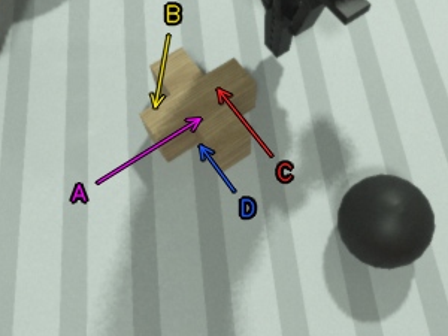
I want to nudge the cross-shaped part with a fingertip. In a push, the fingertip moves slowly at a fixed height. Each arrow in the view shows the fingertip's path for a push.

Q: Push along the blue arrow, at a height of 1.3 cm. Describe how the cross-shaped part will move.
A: It slides, and turns clockwise by about 10° (seen from above).
